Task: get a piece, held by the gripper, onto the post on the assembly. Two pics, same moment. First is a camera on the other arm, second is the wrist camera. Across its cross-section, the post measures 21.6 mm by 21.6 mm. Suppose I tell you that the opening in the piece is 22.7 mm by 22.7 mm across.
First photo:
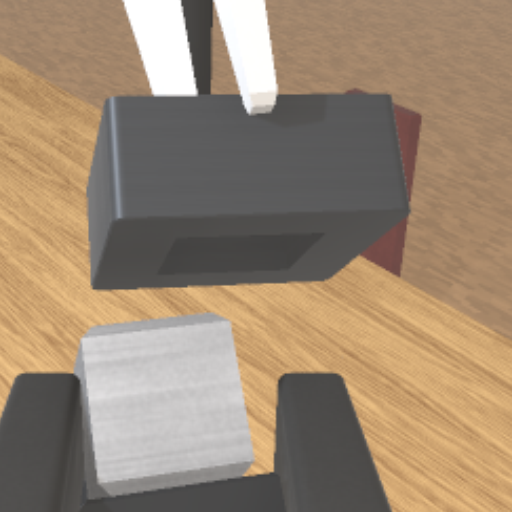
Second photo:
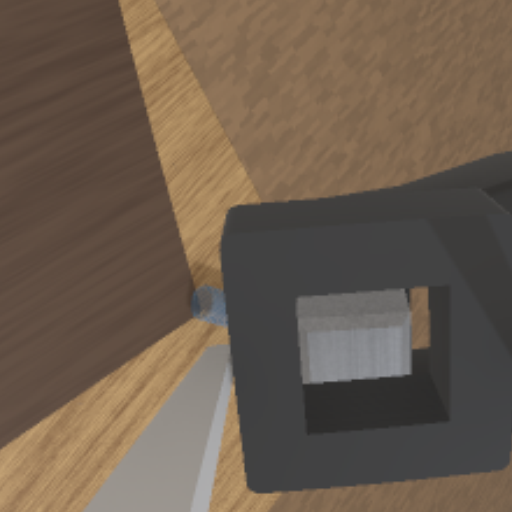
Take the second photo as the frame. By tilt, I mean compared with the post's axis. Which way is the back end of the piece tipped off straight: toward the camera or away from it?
The back end is tipped toward the camera.

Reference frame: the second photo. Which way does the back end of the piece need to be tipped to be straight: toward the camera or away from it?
The back end needs to be tipped away from the camera.

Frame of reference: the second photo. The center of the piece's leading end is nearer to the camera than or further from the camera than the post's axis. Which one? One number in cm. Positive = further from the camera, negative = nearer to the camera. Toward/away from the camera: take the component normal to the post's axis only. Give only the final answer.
-1.58

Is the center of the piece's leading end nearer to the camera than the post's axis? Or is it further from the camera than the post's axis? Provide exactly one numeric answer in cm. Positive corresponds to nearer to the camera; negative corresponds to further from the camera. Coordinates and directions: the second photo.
+1.58

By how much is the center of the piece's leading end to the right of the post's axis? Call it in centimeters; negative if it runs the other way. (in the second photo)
+0.24

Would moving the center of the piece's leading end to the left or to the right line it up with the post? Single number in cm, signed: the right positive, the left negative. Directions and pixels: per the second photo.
-0.24

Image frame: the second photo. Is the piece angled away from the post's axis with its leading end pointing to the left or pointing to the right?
left

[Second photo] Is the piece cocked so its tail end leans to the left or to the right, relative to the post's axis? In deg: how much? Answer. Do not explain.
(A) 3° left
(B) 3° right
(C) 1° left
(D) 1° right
B

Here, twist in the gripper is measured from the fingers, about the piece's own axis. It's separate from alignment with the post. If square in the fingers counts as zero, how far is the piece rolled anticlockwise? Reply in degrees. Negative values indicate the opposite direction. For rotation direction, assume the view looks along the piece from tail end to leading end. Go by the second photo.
0
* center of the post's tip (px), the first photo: [145, 333]
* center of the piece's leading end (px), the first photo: [236, 255]
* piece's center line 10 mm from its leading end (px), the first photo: [230, 195]
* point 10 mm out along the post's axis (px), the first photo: [137, 271]
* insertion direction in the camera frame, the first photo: [0.15, 0.91, -0.39]
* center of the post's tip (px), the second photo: [356, 370]
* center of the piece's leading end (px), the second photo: [363, 318]
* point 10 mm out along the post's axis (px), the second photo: [358, 397]
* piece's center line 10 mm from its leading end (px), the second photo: [370, 341]
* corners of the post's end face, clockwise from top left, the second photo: [307, 332], [401, 326], [402, 407], [313, 412]
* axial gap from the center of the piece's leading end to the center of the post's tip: 1.05 cm
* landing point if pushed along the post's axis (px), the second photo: [360, 294]
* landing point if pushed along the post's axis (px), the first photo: [248, 319]
